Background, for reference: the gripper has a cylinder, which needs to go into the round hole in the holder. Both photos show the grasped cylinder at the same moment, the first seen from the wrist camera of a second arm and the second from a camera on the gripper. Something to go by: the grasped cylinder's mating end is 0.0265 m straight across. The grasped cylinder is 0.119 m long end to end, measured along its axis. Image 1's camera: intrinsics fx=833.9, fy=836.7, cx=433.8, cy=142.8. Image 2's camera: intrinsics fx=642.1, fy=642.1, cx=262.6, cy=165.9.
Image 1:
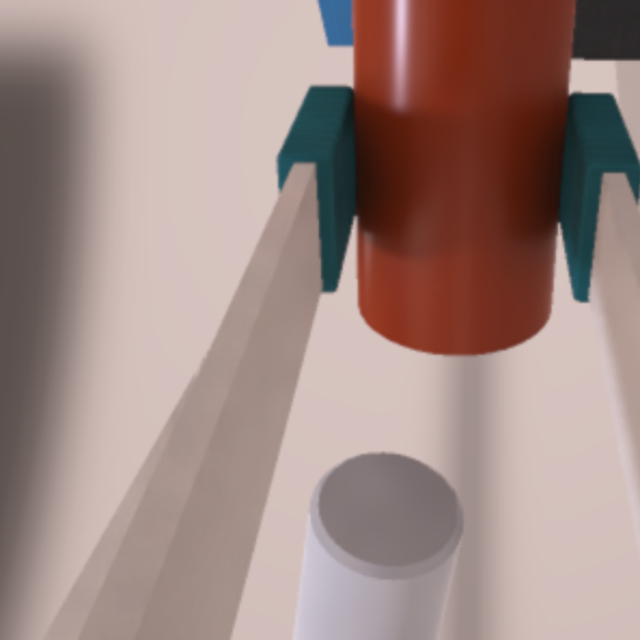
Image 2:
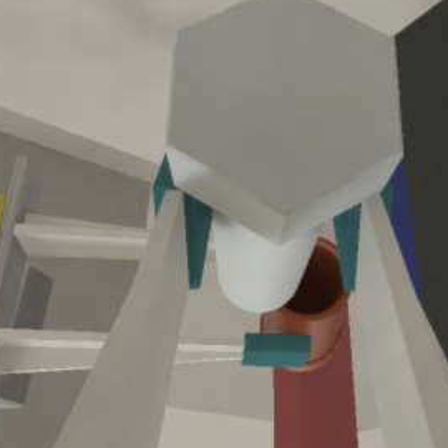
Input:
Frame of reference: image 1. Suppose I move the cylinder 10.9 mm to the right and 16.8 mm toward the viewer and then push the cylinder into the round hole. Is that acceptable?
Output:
Not yet. That move goes the wrong way. Swing the cylinder's tail end 8 deg to the right and 3 deg toward the viewer, pivoting on its leading end. Move the cylinder 10.9 mm to the right and 16.8 mm away from the viewer. Then guide it straight in.
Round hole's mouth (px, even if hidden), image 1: (454, 298)
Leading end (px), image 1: (388, 505)
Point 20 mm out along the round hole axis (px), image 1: (451, 393)
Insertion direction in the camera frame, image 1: [0.02, -0.93, -0.35]
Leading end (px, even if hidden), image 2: (259, 272)
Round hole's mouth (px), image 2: (307, 276)
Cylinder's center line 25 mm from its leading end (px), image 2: (261, 251)
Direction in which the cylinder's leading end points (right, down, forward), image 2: [-0.04, 0.39, 0.92]
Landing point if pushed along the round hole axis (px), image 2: (260, 302)
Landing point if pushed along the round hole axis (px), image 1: (388, 354)
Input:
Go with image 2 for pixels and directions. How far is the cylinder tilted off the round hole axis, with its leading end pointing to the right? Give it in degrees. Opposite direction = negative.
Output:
-3
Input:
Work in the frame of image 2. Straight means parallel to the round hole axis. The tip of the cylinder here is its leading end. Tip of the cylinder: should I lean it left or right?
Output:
Right.
